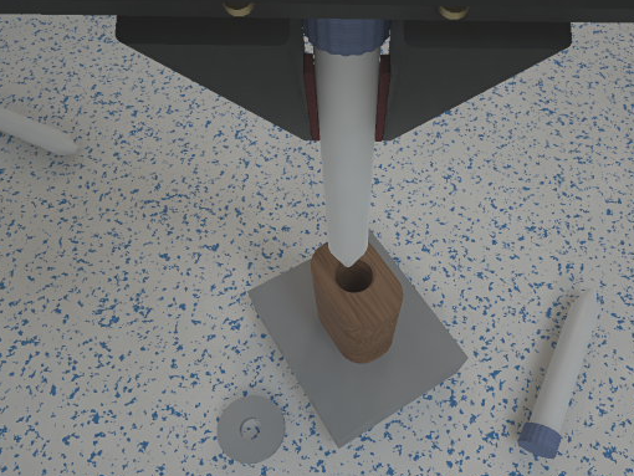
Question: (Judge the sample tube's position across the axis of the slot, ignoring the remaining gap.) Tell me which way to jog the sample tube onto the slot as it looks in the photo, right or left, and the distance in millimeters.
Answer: Right, 2.5 millimeters
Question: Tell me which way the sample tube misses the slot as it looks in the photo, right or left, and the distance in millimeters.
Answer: Left, 2.5 millimeters
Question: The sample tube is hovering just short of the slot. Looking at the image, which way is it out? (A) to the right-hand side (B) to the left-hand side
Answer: B
